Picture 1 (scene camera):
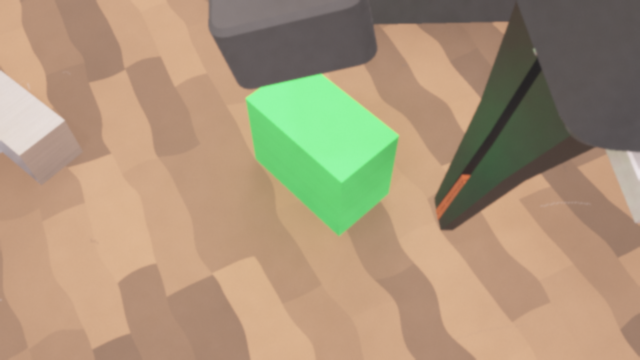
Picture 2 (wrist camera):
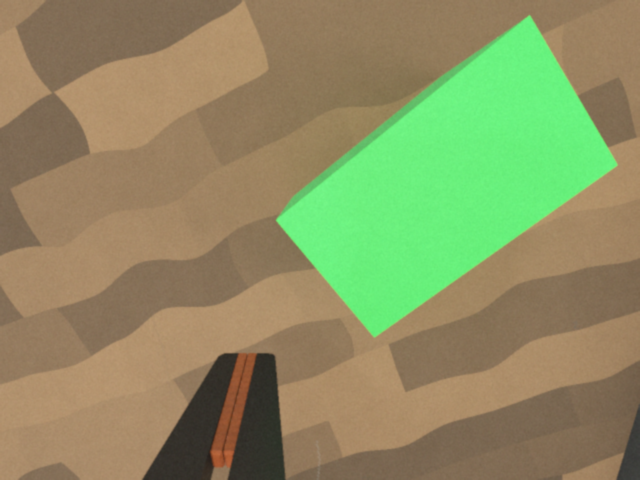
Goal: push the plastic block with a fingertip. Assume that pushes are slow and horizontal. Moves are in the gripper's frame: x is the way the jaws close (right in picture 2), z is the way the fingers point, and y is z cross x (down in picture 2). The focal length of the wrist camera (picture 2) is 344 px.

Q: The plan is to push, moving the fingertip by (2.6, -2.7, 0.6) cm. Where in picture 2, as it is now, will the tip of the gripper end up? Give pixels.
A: (351, 254)

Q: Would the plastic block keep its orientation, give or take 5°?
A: Yes

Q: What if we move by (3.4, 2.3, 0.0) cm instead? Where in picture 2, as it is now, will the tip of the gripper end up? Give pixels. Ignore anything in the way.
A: (375, 421)

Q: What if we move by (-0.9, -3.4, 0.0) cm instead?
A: (192, 236)
